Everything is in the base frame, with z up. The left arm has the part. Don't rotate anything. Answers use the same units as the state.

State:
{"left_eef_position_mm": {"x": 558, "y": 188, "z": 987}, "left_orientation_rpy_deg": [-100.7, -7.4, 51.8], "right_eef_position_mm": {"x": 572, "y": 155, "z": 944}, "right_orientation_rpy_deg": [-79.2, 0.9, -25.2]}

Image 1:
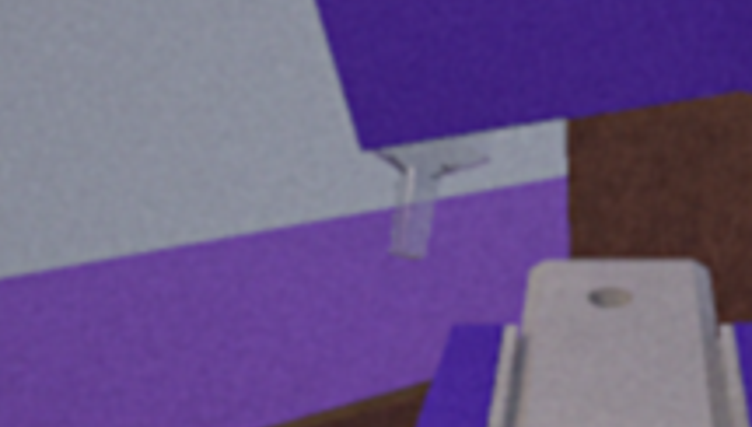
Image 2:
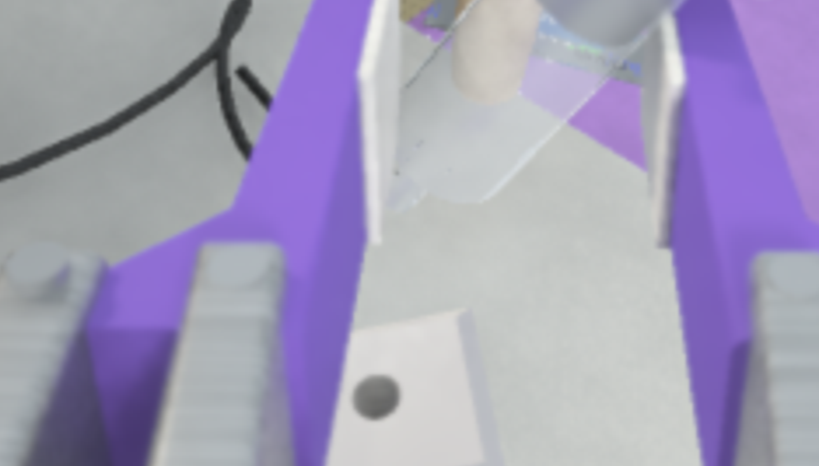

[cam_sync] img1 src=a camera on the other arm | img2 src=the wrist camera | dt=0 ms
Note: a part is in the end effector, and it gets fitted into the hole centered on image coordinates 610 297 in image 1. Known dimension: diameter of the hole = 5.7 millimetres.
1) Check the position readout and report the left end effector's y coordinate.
188 mm
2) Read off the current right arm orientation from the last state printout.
[-79.2, 0.9, -25.2]
